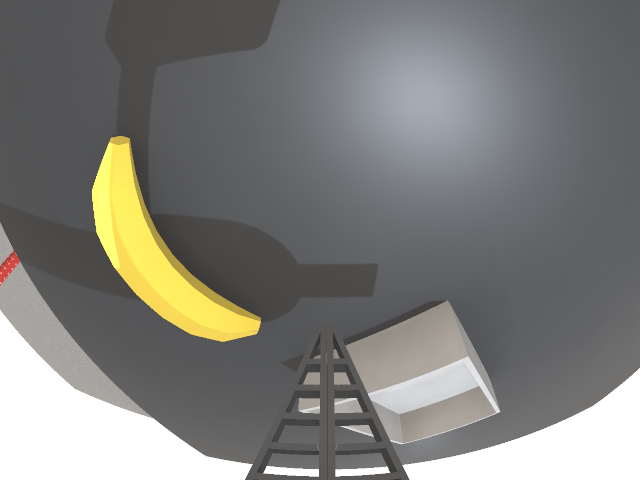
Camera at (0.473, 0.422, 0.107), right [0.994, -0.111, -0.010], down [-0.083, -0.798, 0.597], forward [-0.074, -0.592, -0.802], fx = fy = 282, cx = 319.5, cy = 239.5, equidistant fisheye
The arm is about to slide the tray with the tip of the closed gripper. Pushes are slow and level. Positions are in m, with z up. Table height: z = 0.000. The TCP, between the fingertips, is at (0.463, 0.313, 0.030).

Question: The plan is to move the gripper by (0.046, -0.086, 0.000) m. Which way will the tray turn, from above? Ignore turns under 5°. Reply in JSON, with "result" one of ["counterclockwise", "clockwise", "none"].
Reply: {"result": "none"}

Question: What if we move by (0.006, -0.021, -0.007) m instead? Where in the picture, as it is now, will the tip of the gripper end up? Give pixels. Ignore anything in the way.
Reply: (340, 340)

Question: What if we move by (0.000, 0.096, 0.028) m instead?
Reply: (277, 143)
